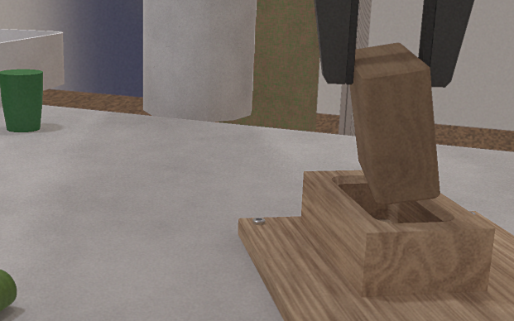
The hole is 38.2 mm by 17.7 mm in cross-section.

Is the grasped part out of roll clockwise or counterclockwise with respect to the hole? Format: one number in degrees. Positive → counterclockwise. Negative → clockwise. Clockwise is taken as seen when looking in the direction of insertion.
-13
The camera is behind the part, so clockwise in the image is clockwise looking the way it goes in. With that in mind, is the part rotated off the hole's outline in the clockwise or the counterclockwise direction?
It's rotated off in the clockwise direction.
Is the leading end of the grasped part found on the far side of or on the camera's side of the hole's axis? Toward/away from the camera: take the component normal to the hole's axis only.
Camera's side
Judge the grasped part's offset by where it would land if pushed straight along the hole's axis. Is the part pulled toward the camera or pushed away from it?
pulled
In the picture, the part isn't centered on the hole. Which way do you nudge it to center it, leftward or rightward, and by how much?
Leftward, 1.7 mm
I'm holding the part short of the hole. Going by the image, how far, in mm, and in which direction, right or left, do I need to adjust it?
1.7 mm, left
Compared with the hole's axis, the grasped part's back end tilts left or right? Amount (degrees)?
Left, 10°
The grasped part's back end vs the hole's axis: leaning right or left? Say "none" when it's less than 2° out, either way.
Left
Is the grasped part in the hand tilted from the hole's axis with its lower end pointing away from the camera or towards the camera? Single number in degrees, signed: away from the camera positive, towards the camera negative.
6
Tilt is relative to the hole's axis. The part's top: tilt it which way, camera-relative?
Away from the camera.
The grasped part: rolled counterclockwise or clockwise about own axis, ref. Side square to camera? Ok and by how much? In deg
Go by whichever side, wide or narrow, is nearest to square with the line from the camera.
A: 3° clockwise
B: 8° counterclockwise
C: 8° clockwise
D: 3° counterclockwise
B
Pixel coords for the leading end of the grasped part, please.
[396, 178]
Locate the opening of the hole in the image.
[388, 196]
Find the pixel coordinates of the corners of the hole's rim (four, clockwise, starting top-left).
[335, 177], [390, 176], [450, 218], [384, 220]
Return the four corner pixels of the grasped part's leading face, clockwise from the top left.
[360, 161], [409, 154], [438, 198], [379, 205]
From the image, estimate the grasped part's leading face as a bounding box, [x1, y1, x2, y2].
[360, 154, 438, 205]
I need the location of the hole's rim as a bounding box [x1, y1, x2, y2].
[335, 176, 450, 220]
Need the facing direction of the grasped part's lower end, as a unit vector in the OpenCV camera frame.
[0.17, 0.94, 0.29]
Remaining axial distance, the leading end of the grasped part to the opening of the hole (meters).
0.0065 m
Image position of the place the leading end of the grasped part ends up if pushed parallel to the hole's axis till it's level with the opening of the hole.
[393, 200]
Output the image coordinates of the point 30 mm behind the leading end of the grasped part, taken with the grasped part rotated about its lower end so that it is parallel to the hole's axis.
[406, 68]
